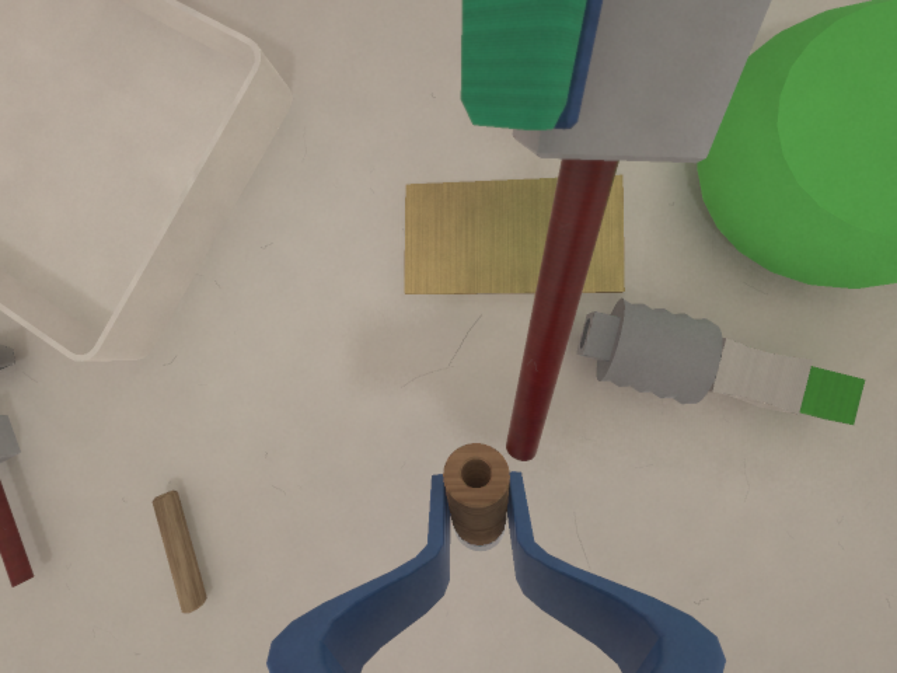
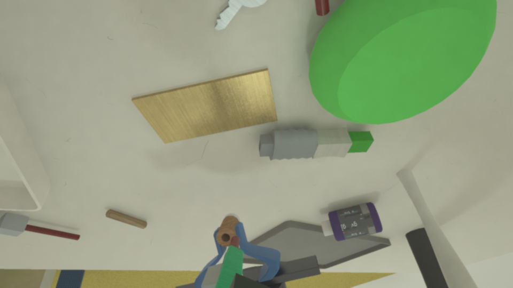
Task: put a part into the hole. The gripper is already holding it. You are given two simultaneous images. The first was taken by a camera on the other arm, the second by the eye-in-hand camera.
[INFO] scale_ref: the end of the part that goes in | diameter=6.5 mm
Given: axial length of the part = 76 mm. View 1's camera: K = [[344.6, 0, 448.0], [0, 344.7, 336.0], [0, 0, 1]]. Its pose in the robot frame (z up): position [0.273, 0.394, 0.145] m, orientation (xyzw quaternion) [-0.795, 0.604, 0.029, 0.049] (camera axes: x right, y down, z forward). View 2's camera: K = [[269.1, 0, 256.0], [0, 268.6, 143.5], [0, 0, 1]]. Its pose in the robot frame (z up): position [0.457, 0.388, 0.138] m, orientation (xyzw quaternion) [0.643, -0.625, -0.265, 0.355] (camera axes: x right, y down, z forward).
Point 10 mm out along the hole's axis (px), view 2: (223, 244)
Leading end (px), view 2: (235, 239)
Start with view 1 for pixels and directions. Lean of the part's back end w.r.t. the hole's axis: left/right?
Right
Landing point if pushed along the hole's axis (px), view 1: (518, 468)
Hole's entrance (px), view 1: (476, 472)
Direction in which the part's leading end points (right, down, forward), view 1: [-0.03, 0.81, 0.58]
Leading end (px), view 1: (520, 448)
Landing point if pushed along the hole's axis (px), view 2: (237, 234)
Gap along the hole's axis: 8.5 mm
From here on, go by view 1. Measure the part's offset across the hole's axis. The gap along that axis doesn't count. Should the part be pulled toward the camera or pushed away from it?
pulled
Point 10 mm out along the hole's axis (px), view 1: (474, 449)
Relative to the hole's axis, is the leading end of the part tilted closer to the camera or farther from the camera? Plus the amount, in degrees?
8 degrees closer
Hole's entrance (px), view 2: (225, 237)
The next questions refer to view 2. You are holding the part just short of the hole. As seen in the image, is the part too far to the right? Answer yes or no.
Yes
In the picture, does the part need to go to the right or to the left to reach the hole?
It needs to go to the left.
